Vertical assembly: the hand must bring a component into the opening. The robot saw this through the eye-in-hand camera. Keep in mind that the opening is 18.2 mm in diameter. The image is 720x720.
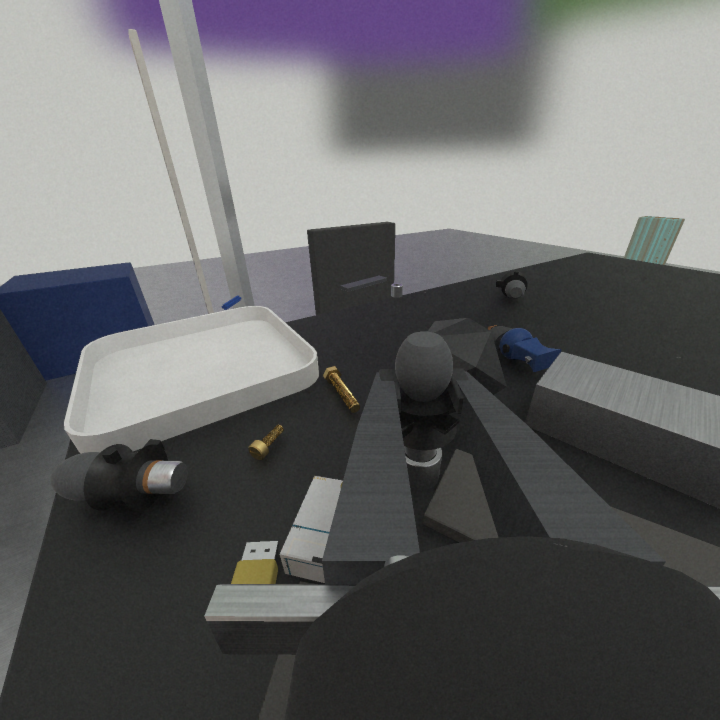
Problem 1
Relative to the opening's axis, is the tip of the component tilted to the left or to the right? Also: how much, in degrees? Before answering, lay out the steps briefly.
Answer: Tip at [420, 450]
50 mm back along its center line: [423, 363]
If it were straight, that would be at [427, 363]
The difference has a component of 4.1 px to the left
At about 2.44 px/mm, that's 4.1 / 2.44 = 1.7 mm
Its tail end leans asin(1.7 / 50) = 2° that way, so its tip points to the right
=> 2° right
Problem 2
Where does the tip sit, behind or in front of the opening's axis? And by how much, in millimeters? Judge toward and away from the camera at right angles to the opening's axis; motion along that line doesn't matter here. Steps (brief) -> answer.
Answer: Tip at [420, 450], opening at [419, 449]
Gap along the axis ≈ 11.3 mm
Pushed straight in, it lands at [418, 466]
Its miss has a component of 17.7 px toward the viewer
Scale that way ≈ 1.43 px/mm
Offset = 17.7 / 1.43 = 12.4 mm
=> 12.4 mm in front
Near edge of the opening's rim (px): [418, 461]
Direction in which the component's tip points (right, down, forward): [0.05, 0.87, 0.49]
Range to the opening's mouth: 18.3 cm
